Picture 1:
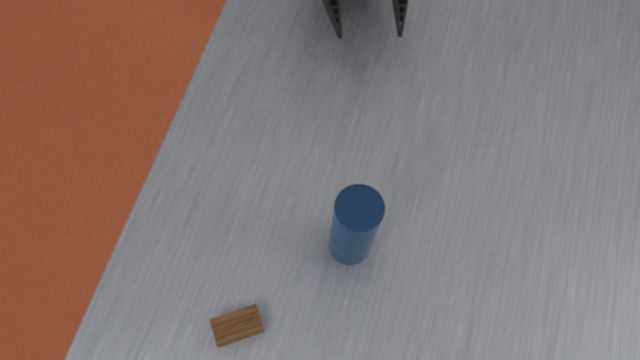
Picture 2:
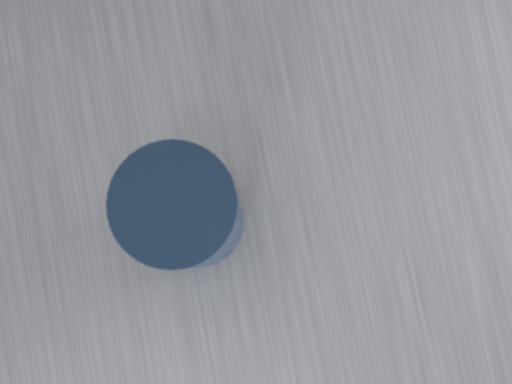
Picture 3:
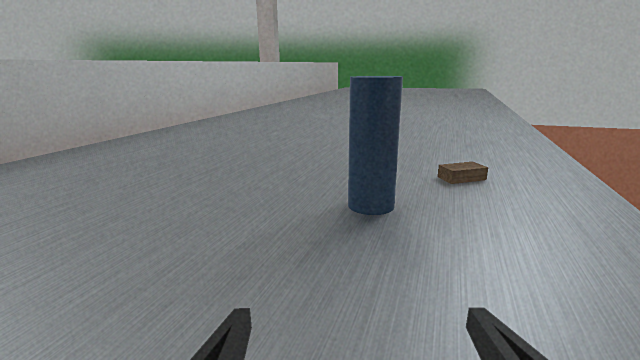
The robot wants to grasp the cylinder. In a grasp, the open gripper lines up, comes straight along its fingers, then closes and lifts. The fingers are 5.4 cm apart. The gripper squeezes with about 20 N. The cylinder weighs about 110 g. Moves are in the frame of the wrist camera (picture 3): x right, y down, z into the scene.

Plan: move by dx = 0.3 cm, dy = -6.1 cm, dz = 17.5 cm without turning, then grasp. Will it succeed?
No
